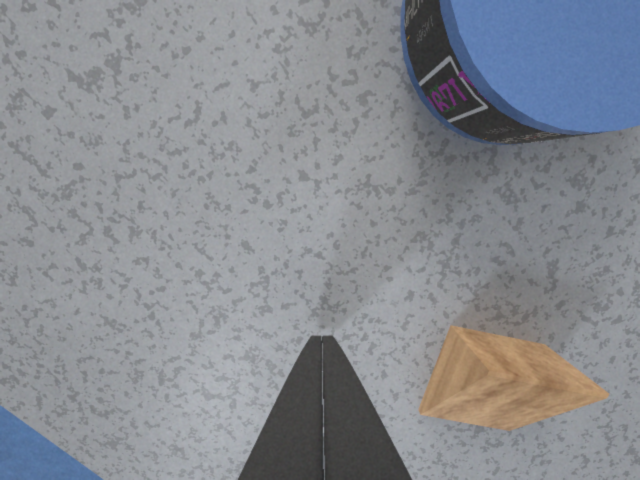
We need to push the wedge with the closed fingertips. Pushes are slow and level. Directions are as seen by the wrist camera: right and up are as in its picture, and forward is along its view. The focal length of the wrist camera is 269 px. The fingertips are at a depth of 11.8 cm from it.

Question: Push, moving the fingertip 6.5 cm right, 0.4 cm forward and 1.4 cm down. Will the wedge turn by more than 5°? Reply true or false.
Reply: false

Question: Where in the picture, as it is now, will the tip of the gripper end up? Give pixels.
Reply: [465, 369]

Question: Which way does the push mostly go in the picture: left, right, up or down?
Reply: right

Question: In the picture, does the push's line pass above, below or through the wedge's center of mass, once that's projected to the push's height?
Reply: Through it

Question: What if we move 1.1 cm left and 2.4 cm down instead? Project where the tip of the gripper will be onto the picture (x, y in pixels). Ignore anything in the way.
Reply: [296, 395]
